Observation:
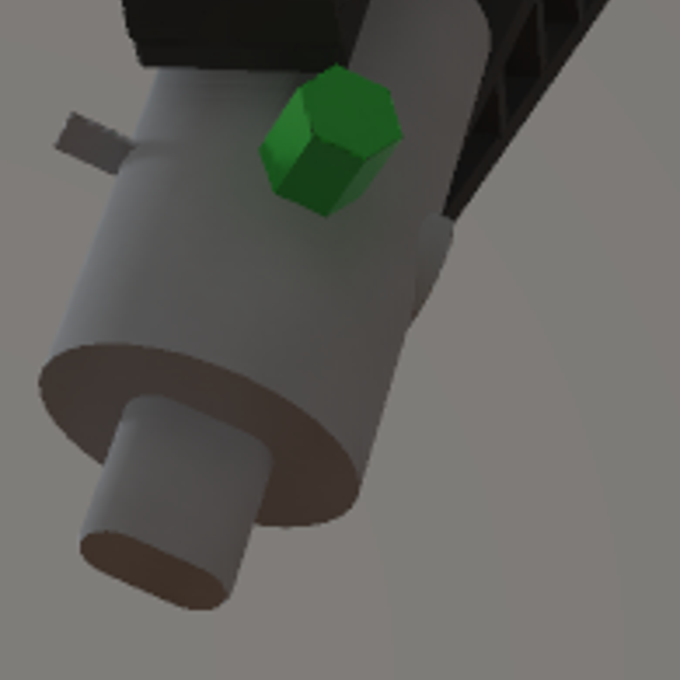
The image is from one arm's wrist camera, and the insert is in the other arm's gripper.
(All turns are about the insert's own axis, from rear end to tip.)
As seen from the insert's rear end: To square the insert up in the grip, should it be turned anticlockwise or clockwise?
clockwise
